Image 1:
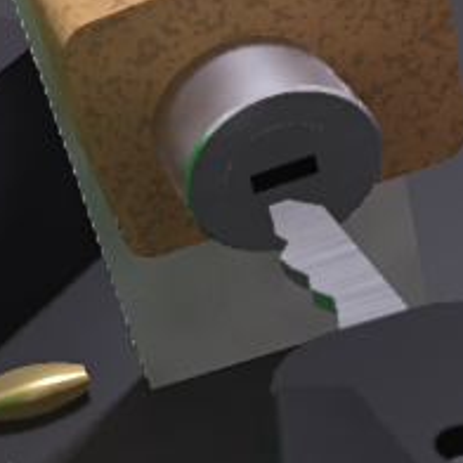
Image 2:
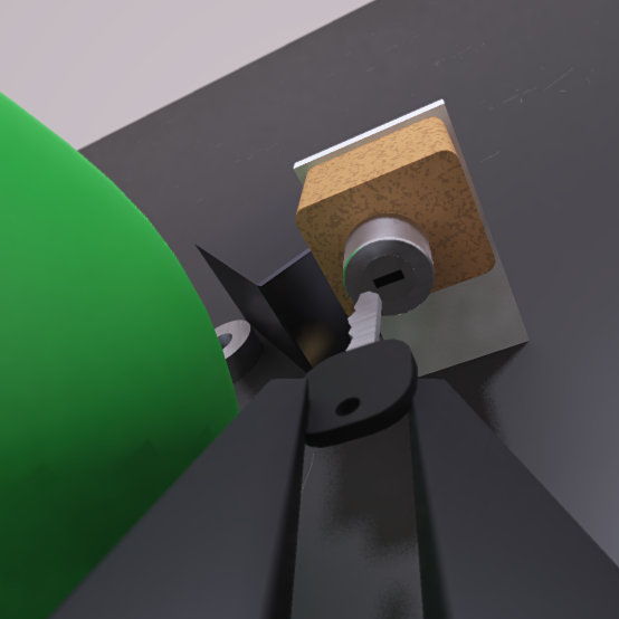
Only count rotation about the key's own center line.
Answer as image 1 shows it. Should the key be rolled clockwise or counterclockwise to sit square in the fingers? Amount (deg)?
clockwise, 23°
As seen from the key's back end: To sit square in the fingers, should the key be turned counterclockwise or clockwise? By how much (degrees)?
clockwise, 23°
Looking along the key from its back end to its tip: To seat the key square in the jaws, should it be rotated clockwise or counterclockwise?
clockwise
